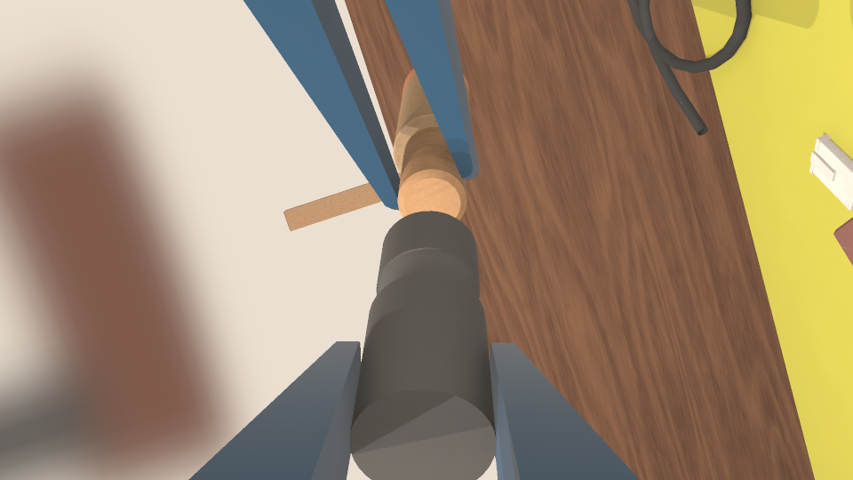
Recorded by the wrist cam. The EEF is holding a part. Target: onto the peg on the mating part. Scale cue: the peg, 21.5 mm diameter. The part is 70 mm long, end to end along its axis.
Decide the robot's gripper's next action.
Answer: It's lined up and straight, so guide it straight on.
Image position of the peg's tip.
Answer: (432, 204)
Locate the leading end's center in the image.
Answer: (429, 252)
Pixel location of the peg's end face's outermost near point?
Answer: (433, 177)
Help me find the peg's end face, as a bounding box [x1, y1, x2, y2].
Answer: [403, 178, 460, 229]
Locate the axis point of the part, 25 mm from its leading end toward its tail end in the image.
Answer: (427, 305)
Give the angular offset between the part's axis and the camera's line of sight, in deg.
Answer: 31
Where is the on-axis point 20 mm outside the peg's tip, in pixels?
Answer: (431, 234)
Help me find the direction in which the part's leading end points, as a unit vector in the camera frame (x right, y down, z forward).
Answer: [0.02, -0.50, 0.87]
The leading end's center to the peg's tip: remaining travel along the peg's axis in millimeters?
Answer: 30 mm
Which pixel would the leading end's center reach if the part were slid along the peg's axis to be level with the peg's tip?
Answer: (431, 204)
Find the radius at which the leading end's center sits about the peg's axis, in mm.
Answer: 0
